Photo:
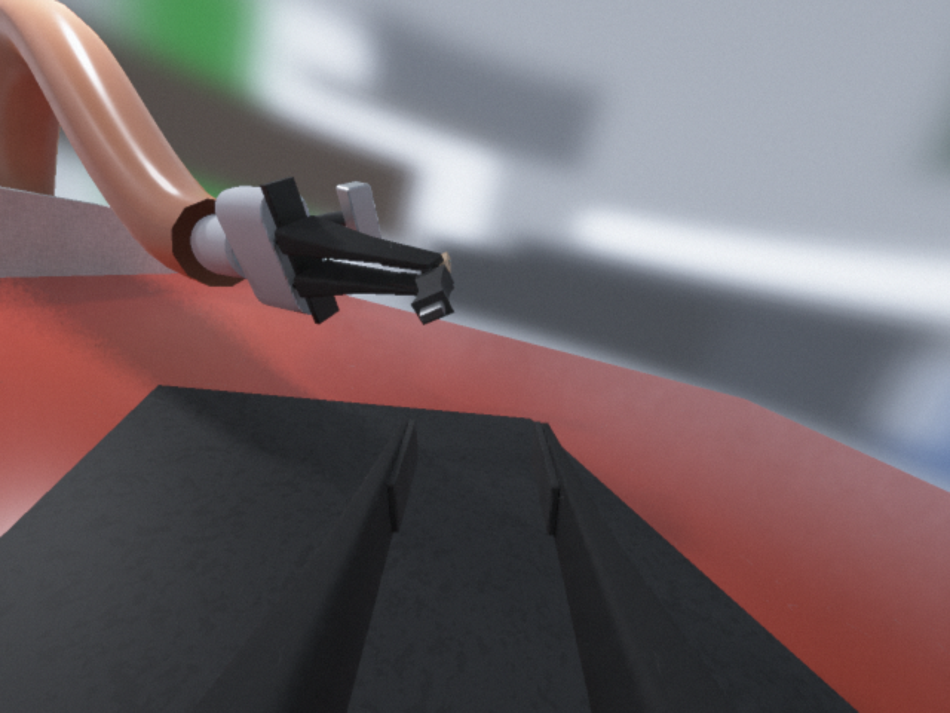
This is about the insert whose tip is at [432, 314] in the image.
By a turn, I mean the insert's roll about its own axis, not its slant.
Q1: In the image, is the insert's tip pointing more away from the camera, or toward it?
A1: toward
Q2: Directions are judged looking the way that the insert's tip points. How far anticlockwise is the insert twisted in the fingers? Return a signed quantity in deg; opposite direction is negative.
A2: -19
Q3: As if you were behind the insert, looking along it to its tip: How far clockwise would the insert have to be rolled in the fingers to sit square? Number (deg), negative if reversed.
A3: -19
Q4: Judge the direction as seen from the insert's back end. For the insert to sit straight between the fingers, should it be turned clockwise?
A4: no
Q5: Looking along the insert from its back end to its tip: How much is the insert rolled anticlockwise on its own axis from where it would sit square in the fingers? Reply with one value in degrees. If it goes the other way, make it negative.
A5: -19
